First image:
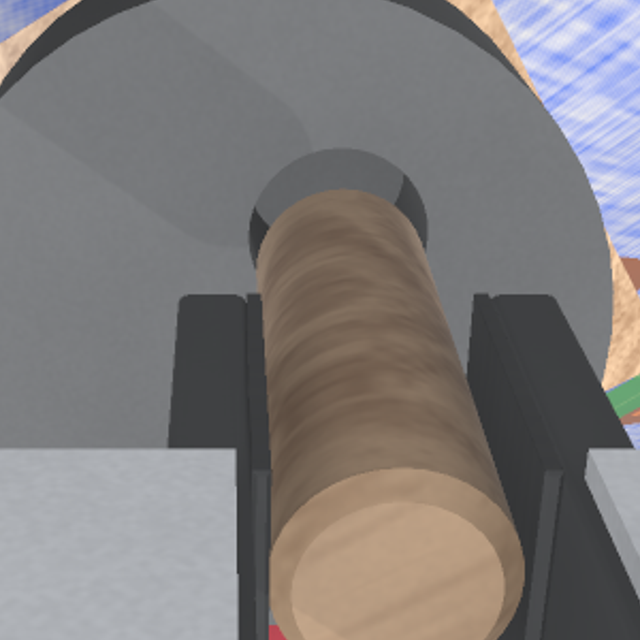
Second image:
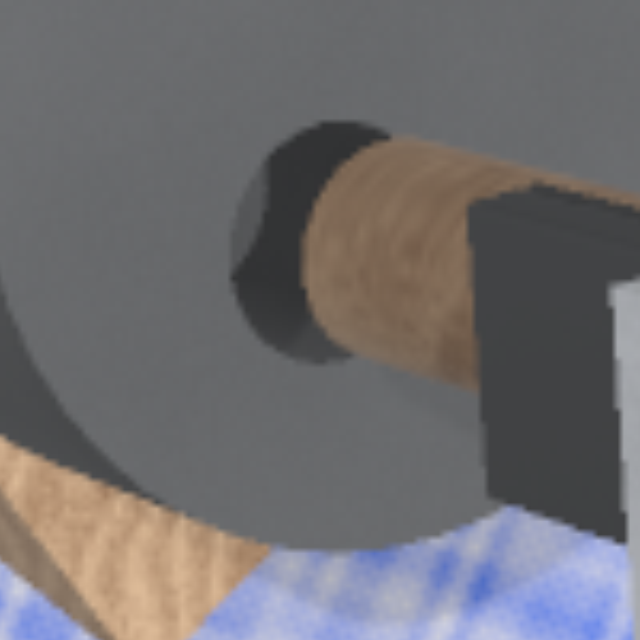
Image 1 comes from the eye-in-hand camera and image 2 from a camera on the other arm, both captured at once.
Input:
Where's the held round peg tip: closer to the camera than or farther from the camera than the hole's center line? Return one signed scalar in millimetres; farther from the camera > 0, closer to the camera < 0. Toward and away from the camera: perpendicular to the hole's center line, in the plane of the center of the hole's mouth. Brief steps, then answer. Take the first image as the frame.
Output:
The first image: tip at (339, 265), hole at (338, 236)
The second image: tip at (383, 245), hole at (332, 242)
Let g be the gap along the axis, d the offset away from the first image's camera, and s the offset to the right in the first image
s ≈ -0.5 mm
In the first image it looks 2.9 mm out along the axis: 0.34 g + 0.94 d = 2.9
In the second image it looks 3.7 mm out along the axis: 0.6 g - 0.5 d - 0.63 s = 3.7
Solving: g = 6.3 mm, d = 0.8 mm
Final answer: 0.8

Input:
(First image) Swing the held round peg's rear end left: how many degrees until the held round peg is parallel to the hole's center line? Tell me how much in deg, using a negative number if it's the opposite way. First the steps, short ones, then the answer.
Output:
Tip at (339, 265)
50 mm back along its center line: (383, 514)
If it were straight, that would be at (388, 514)
The difference has a component of 4.8 px left
At about 14.13 px/mm, that's 4.8 / 14.13 = 0.3 mm
Its rear end leans asin(0.3 / 50) = 0° that way
Final answer: 0
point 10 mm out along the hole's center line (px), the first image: (345, 270)
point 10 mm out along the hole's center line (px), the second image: (409, 265)
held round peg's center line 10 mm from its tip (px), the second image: (462, 268)
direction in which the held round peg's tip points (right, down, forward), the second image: [-0.60, -0.18, 0.78]
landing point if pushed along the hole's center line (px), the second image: (334, 231)
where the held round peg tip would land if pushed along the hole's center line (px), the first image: (335, 243)
